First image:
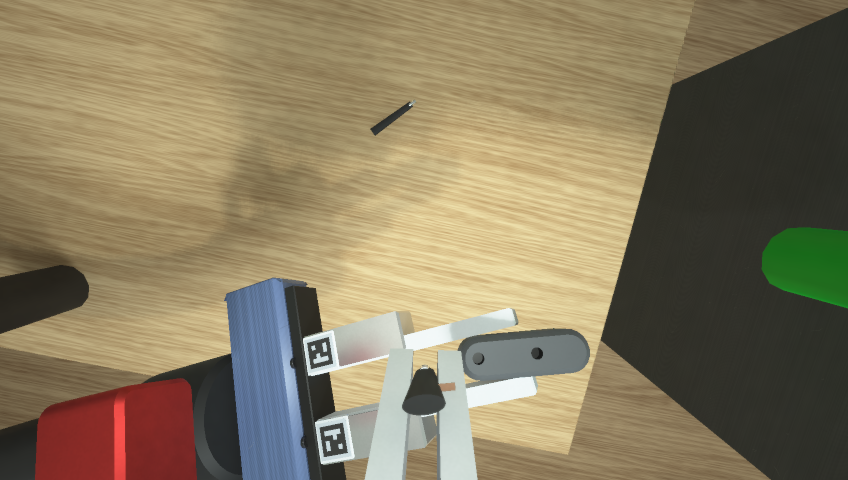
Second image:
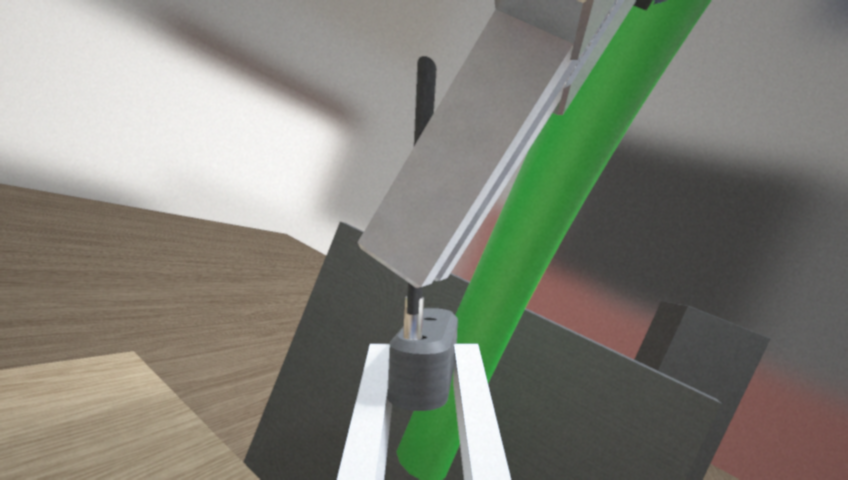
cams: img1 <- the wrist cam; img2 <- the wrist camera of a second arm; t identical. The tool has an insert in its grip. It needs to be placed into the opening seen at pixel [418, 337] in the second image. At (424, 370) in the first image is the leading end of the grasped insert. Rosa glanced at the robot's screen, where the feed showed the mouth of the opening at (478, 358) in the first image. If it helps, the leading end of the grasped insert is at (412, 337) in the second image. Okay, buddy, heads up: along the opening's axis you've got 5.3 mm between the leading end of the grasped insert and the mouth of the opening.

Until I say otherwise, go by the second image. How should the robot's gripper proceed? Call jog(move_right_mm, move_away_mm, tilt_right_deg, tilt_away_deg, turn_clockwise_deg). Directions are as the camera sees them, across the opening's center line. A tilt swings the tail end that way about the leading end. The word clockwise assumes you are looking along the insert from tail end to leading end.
jog(1.5, 19.8, 0, -1, 0)

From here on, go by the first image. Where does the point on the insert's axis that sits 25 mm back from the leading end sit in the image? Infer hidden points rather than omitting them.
(424, 381)

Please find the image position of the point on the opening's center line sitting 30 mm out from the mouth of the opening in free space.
(490, 368)

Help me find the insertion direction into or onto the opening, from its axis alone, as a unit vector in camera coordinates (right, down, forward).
[0.03, 0.22, 0.97]

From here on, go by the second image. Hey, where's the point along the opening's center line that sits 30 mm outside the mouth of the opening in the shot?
(424, 222)

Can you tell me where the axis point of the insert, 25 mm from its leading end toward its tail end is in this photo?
(419, 216)

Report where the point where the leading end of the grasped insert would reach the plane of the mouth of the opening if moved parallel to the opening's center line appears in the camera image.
(411, 363)

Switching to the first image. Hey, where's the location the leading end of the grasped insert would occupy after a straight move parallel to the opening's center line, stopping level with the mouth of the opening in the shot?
(425, 368)

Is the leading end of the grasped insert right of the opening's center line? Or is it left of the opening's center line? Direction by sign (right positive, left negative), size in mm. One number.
-19.6

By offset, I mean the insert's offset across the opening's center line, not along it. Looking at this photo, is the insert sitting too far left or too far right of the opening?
It's sitting too far left.
